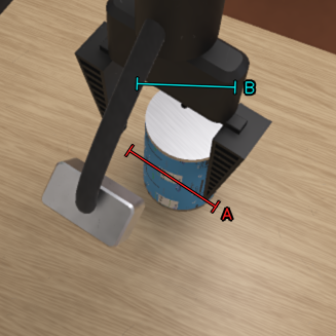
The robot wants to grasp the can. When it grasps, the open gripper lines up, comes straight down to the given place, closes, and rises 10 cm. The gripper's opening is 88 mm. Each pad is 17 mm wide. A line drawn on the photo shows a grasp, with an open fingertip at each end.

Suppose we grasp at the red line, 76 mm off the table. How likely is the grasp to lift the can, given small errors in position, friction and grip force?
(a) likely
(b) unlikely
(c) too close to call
b
